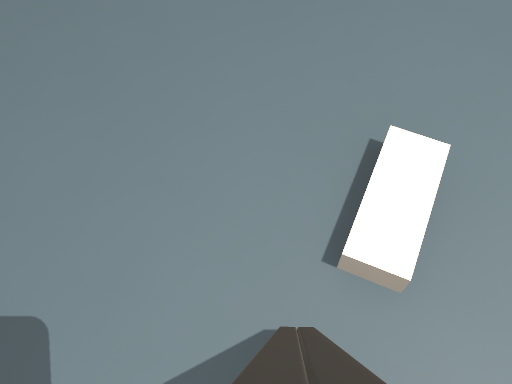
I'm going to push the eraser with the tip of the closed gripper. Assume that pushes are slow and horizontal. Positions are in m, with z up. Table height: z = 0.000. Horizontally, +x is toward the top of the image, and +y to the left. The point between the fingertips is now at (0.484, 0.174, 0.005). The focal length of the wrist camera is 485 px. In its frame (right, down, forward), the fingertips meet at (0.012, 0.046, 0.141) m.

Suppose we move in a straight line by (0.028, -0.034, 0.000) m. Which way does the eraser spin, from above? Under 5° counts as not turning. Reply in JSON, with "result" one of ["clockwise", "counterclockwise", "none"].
{"result": "counterclockwise"}

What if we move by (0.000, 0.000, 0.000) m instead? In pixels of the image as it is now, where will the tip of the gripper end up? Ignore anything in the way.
(296, 350)

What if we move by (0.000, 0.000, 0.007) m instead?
(296, 344)
